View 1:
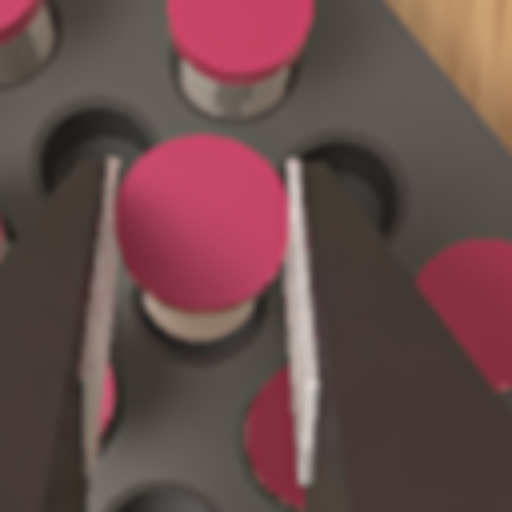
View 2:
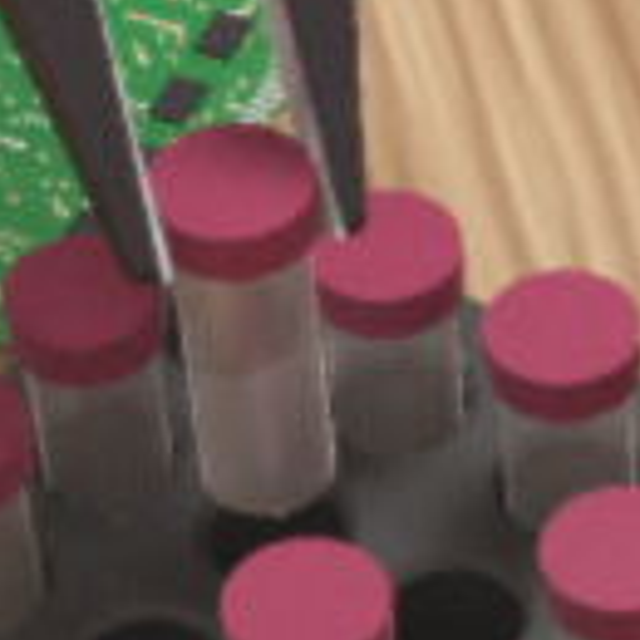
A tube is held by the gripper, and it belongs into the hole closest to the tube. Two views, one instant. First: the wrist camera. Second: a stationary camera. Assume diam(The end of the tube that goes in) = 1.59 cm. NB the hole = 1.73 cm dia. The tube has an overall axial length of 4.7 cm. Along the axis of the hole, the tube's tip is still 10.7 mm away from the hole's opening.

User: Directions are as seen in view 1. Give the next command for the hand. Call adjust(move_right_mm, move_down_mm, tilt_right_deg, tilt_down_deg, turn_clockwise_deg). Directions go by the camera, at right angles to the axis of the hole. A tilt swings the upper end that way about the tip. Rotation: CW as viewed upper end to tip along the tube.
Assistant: adjust(0.0, 0.6, 0, 0, 0)
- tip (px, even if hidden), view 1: (199, 283)
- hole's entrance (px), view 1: (199, 298)
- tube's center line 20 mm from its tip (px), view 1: (200, 260)
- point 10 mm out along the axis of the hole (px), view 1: (199, 288)
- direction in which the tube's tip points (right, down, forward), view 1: [0.05, 0.21, 0.98]
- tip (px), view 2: (269, 471)
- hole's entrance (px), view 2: (275, 529)
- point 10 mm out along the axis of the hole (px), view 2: (268, 472)
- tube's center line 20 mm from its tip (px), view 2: (253, 352)
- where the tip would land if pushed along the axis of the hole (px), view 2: (277, 532)
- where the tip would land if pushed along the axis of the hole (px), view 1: (199, 293)
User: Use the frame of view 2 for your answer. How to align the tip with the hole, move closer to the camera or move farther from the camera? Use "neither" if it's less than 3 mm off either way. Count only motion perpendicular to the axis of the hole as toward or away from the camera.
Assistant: neither
